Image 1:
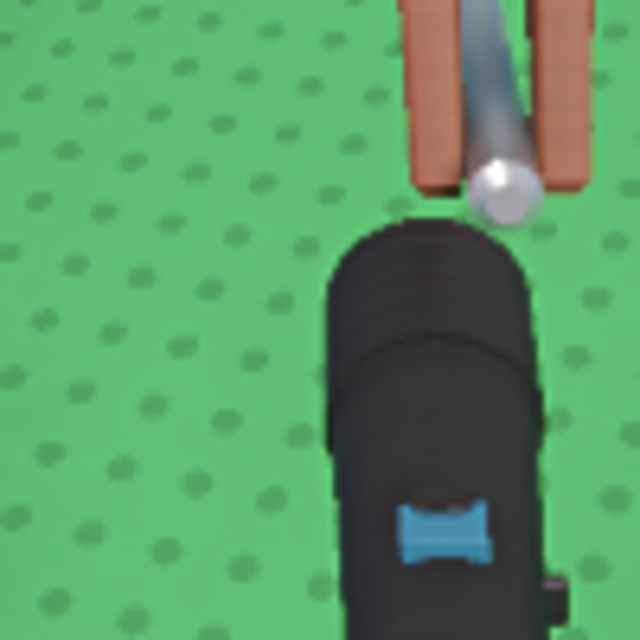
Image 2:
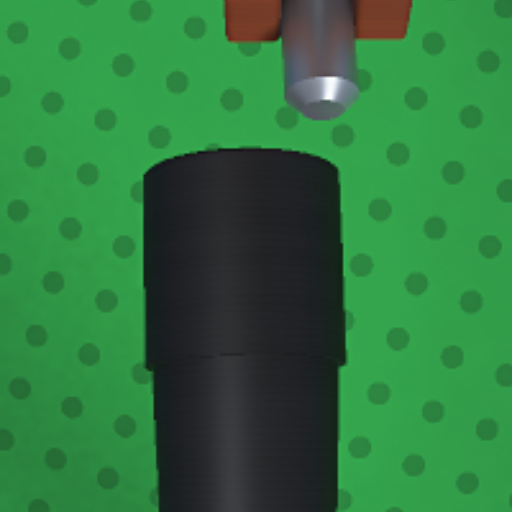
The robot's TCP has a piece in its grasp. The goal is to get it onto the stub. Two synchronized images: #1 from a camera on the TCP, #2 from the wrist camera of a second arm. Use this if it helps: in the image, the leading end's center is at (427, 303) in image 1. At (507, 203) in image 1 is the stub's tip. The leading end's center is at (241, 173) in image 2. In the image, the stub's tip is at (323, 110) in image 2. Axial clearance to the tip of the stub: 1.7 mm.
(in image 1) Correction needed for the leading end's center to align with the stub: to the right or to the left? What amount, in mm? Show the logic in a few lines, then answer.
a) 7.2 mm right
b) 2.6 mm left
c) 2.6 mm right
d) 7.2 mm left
Leading end at (427, 303), stub at (507, 203)
Gap along the axis ≈ 1.7 mm
Pushed straight on, it lands at (426, 295)
Its miss has a component of 91.0 px to the left
Scale that way ≈ 12.64 px/mm
Offset = 91.0 / 12.64 = 7.2 mm
Answer: a
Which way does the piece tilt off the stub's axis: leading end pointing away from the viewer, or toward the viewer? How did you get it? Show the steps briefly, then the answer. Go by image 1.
Leading end at (427, 303)
30 mm back along its center line: (441, 555)
If it were straight, that would be at (441, 475)
The difference has a component of 83.0 px away from the viewer
At about 13.91 px/mm, that's 83.0 / 13.91 = 6.0 mm
Its back end leans asin(6.0 / 30) = 12° that way, so its leading end points toward the viewer
Answer: toward
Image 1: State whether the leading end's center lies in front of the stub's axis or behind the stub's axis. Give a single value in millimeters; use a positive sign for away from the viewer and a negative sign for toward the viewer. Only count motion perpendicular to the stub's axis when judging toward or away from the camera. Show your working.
Image 1: leading end at (427, 303), stub at (507, 203)
Image 2: leading end at (241, 173), stub at (323, 110)
Let g be the gap along the axis, d the offset away from image 1's camera, and s the offset to the right in image 1
s ≈ -7.2 mm
In image 1 it looks 6.6 mm out along the axis: 0.34 g + 0.94 d + 0.05 s = 6.6
In image 2 it looks 4.8 mm out along the axis: 0.87 g + 0.49 d = 4.8
Solving: g = 1.7 mm, d = 6.8 mm
Answer: 6.8
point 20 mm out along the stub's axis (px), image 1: (524, 301)
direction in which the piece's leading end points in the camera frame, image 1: [0.01, -0.36, 0.93]
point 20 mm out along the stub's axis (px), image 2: (338, 352)
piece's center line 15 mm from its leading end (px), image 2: (245, 353)
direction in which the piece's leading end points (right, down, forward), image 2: [-0.01, -0.97, 0.22]
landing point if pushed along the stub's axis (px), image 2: (240, 156)
